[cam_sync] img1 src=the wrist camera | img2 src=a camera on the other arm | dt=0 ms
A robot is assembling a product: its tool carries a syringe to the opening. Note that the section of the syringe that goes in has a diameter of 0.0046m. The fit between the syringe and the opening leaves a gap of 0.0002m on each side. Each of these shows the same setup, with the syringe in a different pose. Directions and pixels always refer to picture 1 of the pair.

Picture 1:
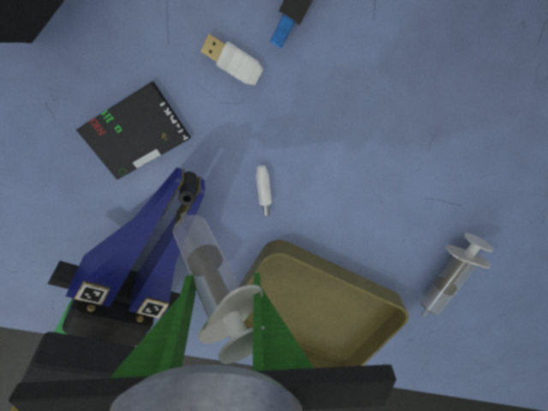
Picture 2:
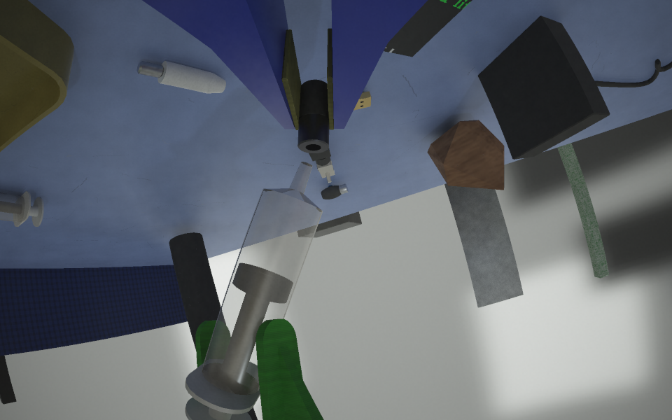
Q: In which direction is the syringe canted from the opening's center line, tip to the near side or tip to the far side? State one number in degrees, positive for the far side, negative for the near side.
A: 0

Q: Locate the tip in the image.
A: (183, 214)

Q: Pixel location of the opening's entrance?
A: (186, 198)

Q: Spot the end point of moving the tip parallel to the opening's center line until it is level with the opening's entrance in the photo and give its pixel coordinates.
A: (184, 206)

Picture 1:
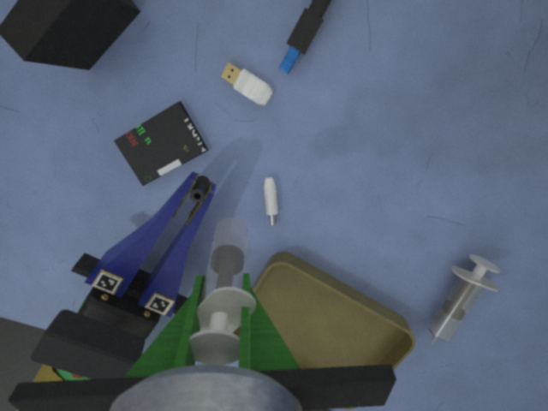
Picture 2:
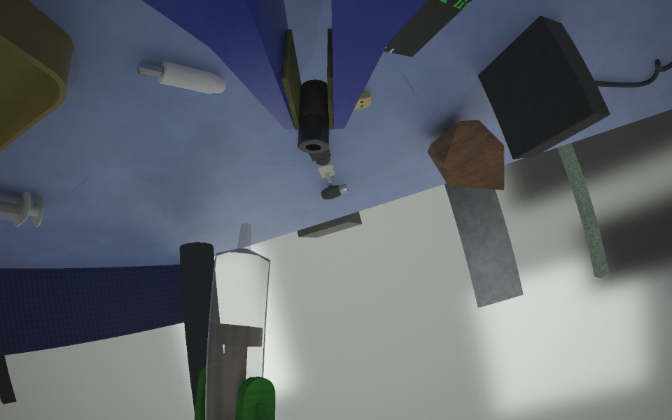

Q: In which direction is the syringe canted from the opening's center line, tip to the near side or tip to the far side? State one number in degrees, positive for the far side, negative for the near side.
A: -5

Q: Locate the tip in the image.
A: (233, 217)

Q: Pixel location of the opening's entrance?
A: (197, 196)

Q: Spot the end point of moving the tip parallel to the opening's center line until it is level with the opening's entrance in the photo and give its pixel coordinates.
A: (236, 200)

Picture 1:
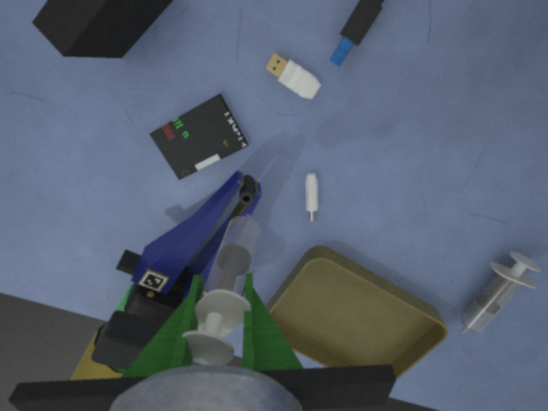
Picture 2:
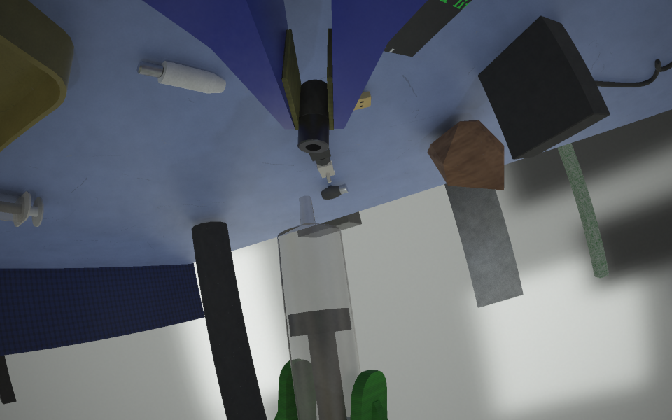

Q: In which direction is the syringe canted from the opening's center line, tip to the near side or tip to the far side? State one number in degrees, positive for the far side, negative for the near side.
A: -2

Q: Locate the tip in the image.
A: (248, 216)

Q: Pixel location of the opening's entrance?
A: (246, 199)

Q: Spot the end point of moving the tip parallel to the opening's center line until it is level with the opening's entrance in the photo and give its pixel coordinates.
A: (248, 200)
